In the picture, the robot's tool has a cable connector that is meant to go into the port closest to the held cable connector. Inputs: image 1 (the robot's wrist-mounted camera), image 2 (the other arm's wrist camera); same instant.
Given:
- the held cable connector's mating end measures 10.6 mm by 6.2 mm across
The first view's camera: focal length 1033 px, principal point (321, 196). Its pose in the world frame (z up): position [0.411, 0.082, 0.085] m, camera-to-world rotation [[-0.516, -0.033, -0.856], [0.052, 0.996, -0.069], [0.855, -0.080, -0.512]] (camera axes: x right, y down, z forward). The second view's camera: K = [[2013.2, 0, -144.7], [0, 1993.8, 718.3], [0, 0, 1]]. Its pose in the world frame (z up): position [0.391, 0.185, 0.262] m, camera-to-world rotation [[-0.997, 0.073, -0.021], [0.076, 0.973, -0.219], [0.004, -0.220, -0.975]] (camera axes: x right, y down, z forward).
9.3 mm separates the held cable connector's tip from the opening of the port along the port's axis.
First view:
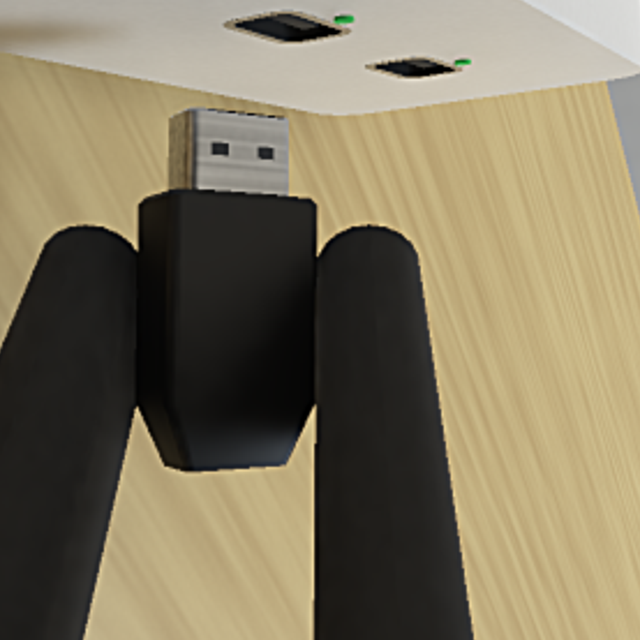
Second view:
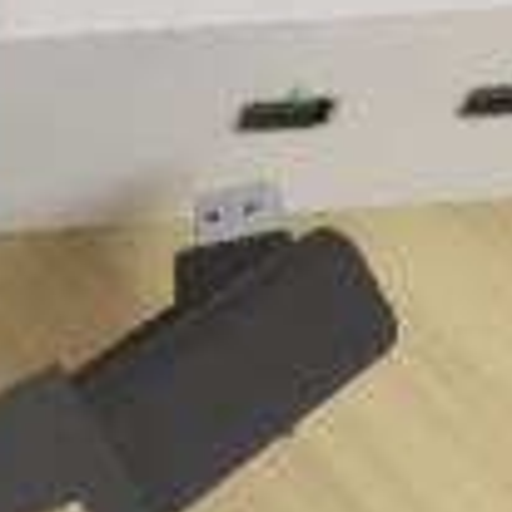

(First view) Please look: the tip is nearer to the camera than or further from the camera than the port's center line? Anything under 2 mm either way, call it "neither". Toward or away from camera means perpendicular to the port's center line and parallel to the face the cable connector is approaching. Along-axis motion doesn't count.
nearer

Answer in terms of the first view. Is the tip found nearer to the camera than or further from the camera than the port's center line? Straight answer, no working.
nearer

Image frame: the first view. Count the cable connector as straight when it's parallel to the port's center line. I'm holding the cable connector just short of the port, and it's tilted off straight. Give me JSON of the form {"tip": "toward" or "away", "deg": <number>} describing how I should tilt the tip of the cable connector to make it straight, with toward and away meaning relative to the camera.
{"tip": "toward", "deg": 3}

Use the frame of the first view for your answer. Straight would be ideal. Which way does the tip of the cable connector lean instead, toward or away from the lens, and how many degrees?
Away from the lens, 3°

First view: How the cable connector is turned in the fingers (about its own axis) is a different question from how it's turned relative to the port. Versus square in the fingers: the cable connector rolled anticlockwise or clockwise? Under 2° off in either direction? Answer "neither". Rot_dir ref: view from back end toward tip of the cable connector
clockwise

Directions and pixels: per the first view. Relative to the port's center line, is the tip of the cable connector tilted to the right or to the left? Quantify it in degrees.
3° right

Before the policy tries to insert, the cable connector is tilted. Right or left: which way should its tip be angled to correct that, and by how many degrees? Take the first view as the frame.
Left, 3 degrees

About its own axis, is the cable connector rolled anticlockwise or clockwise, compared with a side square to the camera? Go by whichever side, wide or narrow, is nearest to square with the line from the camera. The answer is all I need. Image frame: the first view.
clockwise

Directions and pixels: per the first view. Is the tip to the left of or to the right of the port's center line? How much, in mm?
6 mm left

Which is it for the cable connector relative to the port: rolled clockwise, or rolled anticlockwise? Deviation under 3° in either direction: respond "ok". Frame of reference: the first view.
anticlockwise

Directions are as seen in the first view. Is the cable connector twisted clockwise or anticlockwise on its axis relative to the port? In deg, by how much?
29° anticlockwise
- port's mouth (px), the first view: (289, 28)
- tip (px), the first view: (229, 117)
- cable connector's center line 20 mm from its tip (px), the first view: (226, 330)
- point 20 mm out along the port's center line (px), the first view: (299, 229)
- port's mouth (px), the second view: (285, 115)
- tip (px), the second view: (237, 196)
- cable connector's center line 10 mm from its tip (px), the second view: (240, 268)
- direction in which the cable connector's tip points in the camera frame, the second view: [0.00, -0.98, 0.21]
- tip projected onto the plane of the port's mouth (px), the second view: (229, 130)
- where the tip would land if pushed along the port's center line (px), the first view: (224, 21)
